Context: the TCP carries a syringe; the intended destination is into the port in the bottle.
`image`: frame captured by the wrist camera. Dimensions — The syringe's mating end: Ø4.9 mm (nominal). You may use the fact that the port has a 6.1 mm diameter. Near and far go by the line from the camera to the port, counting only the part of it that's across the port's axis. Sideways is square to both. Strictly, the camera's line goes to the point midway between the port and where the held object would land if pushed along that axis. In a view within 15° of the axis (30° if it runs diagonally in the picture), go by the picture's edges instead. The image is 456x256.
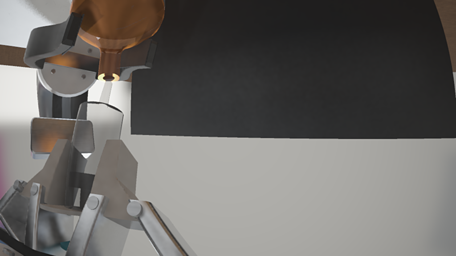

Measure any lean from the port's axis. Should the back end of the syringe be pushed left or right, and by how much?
Right, 12°

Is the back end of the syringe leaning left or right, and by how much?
Left, 12°

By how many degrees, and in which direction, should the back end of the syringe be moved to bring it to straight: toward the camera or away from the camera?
5°, away from the camera

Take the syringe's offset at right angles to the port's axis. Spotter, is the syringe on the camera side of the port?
No

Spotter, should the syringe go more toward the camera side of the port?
Yes
